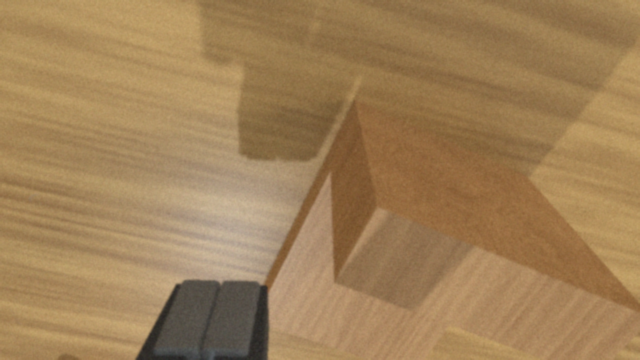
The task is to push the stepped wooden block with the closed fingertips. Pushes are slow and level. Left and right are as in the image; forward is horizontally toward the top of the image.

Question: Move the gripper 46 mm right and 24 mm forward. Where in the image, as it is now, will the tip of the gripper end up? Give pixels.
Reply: (428, 220)

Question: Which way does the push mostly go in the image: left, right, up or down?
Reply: right

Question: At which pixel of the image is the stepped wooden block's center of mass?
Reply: (414, 243)

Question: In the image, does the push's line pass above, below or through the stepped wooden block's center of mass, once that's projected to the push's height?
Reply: Above it

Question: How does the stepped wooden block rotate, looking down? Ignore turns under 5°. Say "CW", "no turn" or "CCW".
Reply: CW

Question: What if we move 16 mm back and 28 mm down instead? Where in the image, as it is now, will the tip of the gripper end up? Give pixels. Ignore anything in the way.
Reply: (245, 286)

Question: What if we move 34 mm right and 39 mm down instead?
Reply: (356, 222)
